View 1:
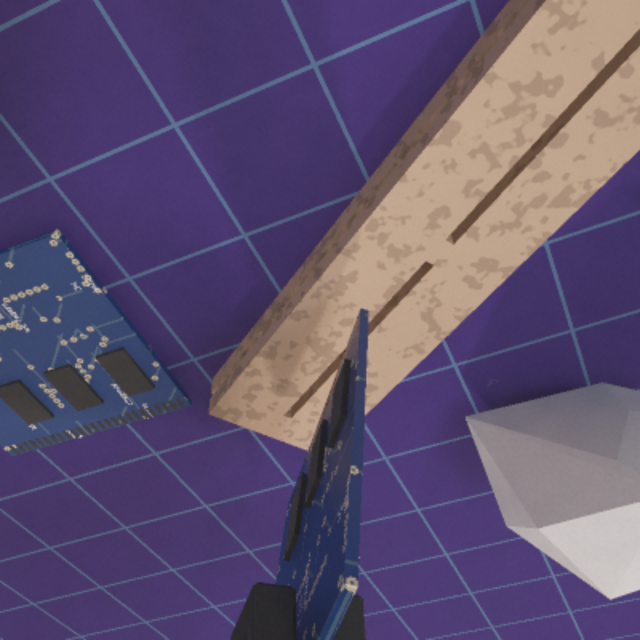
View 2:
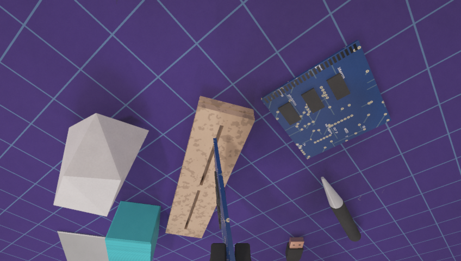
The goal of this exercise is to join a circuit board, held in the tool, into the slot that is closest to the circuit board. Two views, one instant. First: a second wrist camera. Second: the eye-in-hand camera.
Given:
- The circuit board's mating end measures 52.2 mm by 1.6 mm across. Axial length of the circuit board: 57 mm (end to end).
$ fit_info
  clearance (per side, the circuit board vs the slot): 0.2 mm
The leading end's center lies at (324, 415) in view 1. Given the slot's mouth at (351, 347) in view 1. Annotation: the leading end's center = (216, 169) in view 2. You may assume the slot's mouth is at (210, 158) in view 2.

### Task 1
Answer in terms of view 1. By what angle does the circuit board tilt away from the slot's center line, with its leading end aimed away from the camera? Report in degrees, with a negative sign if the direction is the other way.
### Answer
11
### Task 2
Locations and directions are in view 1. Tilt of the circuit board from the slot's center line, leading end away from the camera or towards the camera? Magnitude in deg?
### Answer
Away, 11 deg
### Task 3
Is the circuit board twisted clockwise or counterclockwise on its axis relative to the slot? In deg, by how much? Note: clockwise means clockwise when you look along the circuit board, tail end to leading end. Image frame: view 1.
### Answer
Counterclockwise, 17 deg
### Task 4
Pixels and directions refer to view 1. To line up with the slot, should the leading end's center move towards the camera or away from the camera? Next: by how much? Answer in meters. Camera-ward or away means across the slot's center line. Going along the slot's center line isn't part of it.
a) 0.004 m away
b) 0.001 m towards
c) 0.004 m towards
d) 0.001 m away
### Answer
c
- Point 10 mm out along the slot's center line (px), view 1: (355, 384)
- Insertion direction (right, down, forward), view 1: [0.00, -0.63, 0.78]
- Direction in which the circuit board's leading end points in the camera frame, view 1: [0.11, -0.47, 0.87]
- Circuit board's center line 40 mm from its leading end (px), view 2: (227, 246)
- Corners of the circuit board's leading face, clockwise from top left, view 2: (213, 138), (216, 138), (219, 192), (216, 192)
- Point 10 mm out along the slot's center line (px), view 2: (209, 171)
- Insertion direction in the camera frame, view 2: [0.00, -0.63, 0.78]
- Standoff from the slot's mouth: 0.014 m
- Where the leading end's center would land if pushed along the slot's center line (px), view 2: (217, 151)
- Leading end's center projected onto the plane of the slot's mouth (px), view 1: (322, 362)
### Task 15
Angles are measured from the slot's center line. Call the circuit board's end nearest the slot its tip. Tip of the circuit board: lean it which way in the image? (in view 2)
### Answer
Right
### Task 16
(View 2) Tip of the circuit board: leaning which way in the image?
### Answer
Left
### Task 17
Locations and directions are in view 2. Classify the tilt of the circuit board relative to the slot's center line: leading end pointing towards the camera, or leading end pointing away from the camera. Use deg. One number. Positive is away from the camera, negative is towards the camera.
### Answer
-8
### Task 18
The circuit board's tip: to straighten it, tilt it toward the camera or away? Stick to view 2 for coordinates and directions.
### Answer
Away, by 8°.
